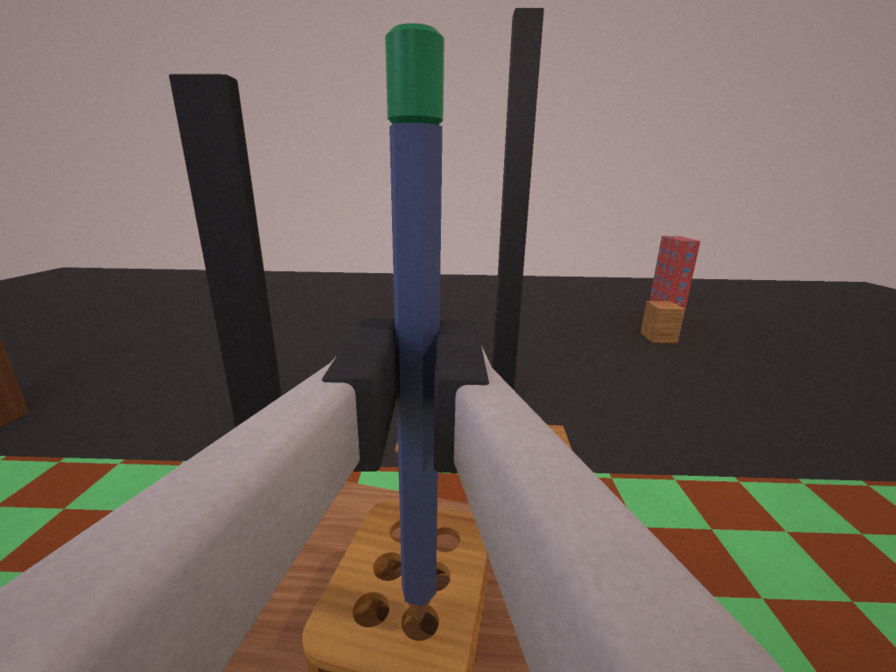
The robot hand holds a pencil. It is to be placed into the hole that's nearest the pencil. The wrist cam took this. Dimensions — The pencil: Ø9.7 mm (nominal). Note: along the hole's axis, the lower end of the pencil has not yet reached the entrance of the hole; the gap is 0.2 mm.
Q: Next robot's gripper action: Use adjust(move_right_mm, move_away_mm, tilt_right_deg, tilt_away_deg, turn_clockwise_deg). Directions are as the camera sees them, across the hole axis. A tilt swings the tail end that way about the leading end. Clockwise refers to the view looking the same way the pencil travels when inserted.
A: adjust(0.4, 0.2, 0, 0, 0)
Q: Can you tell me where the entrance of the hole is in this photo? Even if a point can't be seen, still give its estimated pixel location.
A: [420, 621]
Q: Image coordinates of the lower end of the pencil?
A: [418, 621]
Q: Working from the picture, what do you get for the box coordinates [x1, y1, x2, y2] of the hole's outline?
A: [401, 603, 438, 640]
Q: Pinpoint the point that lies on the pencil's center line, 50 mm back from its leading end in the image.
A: [417, 474]
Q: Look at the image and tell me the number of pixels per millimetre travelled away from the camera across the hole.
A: 3.5
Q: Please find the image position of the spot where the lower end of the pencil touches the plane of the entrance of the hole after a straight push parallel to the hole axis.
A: [418, 621]
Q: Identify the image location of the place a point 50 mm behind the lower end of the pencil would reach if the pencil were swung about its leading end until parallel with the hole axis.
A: [416, 474]
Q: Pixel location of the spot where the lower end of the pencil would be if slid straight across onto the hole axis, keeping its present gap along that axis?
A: [420, 620]
